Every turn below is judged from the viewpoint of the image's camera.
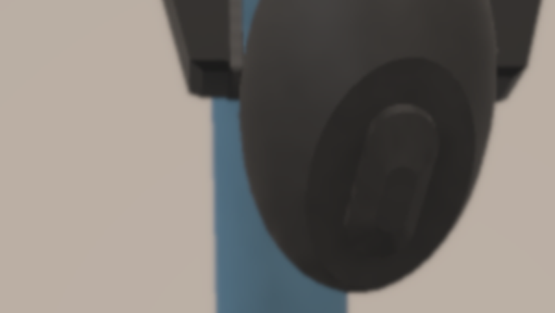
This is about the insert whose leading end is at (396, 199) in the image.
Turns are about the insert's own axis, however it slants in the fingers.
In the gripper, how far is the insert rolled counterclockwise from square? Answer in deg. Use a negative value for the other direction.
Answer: -10

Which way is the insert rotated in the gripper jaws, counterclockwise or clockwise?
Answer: clockwise
